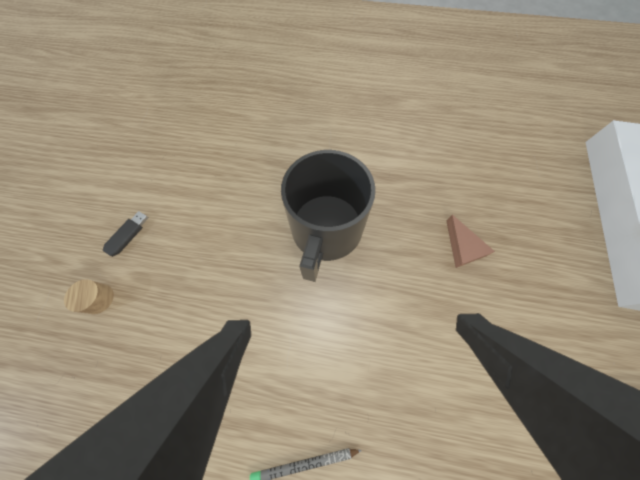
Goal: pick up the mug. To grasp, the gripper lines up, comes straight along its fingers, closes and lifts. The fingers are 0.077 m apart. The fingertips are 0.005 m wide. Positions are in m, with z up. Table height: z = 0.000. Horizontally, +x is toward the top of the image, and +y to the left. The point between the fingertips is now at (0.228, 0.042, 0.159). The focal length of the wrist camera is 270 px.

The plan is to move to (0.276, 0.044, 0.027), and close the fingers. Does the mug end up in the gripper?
No.

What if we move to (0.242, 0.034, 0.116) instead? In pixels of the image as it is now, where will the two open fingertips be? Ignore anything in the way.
(288, 307) and (429, 303)

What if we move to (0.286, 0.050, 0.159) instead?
(244, 196) and (413, 191)

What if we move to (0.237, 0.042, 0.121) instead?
(271, 314) and (418, 310)

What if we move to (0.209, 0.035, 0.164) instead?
(263, 386) and (494, 380)

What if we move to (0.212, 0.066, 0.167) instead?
(166, 376) and (400, 370)

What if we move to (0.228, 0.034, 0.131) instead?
(281, 331) and (445, 327)

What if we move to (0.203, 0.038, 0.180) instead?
(236, 421) and (521, 413)
